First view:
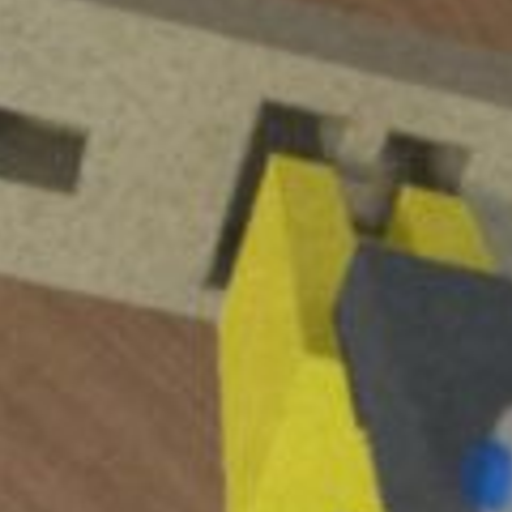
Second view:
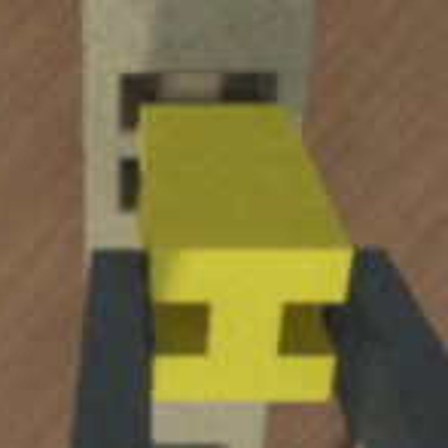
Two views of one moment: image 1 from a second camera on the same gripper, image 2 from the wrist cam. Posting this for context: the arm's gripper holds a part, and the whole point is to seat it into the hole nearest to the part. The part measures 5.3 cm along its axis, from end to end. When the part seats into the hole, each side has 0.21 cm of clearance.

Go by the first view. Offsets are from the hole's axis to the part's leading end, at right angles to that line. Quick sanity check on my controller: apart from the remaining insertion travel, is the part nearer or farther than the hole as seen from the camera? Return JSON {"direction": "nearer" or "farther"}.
{"direction": "farther"}

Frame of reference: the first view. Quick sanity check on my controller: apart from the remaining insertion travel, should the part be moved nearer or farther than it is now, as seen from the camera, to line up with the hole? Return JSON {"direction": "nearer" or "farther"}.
{"direction": "nearer"}

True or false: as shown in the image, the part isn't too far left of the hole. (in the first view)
False

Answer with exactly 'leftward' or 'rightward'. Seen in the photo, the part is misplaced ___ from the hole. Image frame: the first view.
leftward
